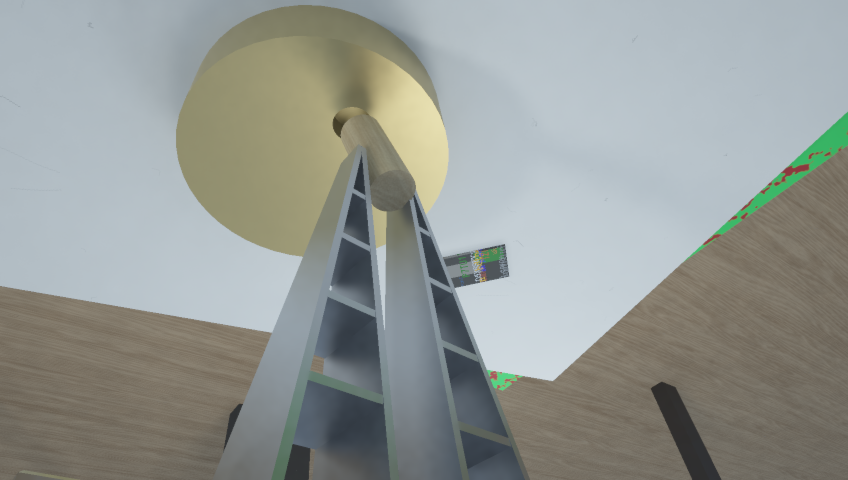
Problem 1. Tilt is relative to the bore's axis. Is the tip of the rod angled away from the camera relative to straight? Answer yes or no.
yes

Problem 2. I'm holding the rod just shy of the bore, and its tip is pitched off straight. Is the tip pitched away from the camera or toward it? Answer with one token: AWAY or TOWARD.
AWAY

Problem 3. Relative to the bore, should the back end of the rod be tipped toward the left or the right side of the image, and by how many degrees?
Toward the left side, 13.4 degrees

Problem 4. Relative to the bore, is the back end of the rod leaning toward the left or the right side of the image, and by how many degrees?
Toward the right side, 13.4 degrees

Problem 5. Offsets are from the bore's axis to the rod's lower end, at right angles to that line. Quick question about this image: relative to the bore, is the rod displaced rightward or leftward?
It's displaced rightward.

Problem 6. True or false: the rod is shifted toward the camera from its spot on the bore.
True

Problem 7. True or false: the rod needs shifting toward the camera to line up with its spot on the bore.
False
